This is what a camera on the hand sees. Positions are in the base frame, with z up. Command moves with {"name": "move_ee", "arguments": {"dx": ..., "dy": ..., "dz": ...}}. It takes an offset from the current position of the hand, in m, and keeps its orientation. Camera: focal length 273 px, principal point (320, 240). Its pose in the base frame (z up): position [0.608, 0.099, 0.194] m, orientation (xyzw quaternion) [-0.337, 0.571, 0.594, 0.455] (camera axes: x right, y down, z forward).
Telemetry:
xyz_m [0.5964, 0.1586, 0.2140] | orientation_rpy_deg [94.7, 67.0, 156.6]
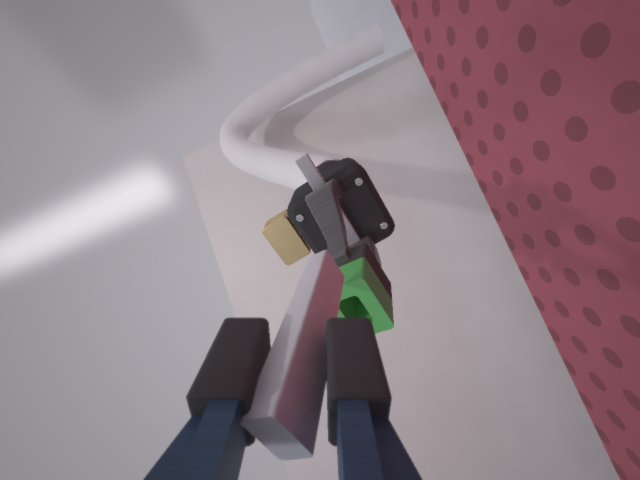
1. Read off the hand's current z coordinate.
0.2140
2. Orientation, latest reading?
[94.7, 67.0, 156.6]
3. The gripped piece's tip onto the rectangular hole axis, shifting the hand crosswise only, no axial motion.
{"name": "move_ee", "arguments": {"dx": -0.0187, "dy": 0.0101, "dz": -0.0013}}
